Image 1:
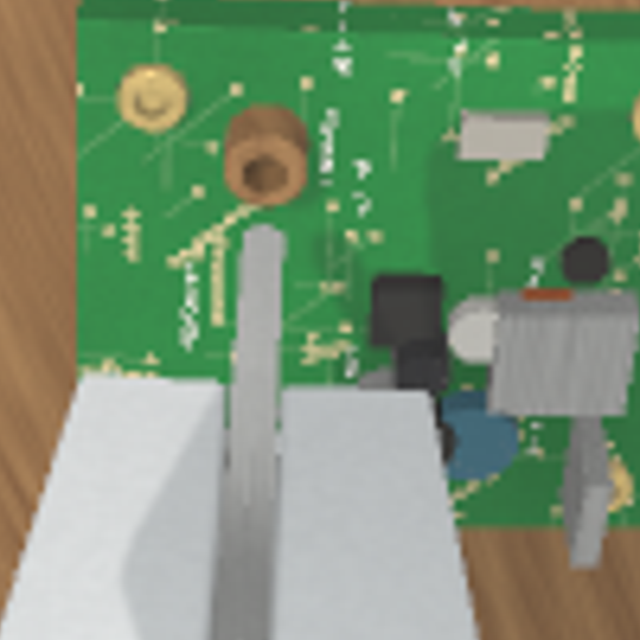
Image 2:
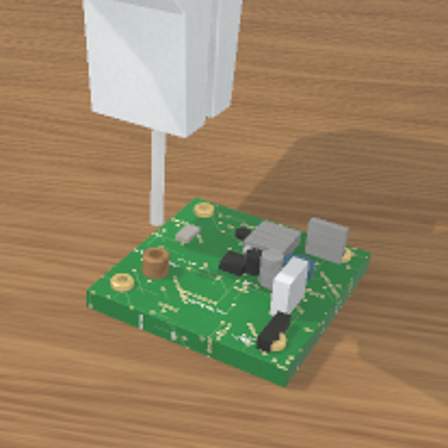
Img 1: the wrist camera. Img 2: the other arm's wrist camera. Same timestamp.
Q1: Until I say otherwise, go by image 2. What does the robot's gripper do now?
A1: It's lined up and straight, so guide it straight in.
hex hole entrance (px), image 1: (265, 175)
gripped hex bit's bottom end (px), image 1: (263, 240)
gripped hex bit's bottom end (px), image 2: (156, 223)
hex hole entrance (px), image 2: (155, 253)
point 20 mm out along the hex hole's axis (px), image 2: (157, 172)
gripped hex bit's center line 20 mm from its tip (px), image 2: (158, 137)
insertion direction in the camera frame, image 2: [-0.03, 0.84, 0.55]
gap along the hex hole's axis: 8 mm
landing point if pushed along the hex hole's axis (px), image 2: (156, 253)
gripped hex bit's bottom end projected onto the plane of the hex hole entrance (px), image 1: (266, 175)
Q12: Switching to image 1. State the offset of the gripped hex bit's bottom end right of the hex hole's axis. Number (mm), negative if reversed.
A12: 0
